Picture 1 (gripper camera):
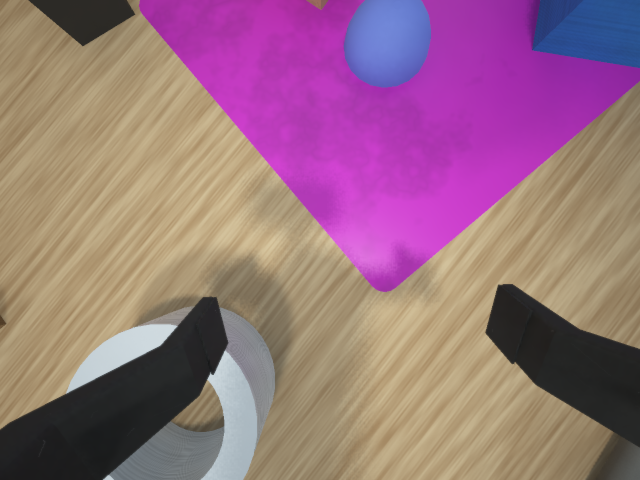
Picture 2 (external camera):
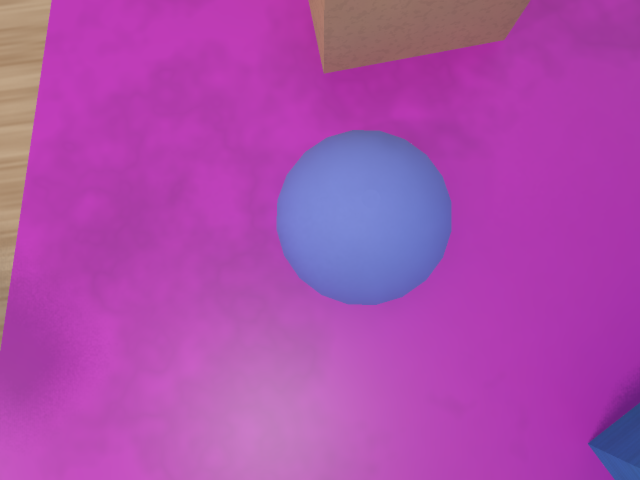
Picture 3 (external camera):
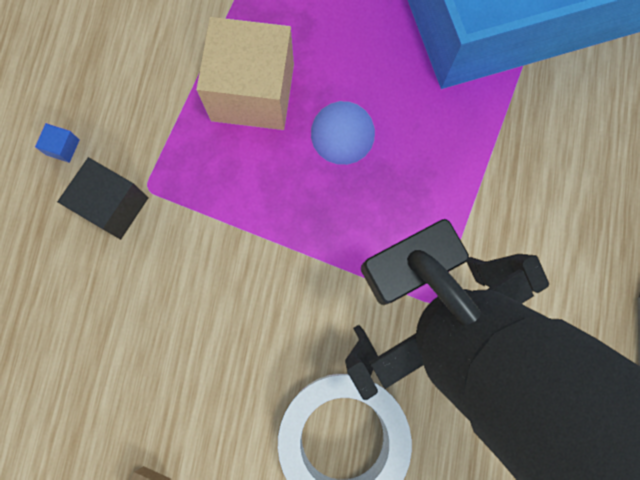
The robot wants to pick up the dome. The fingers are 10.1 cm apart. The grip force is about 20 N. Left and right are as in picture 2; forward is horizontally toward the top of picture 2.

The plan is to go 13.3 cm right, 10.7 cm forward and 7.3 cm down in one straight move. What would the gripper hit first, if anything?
Nothing
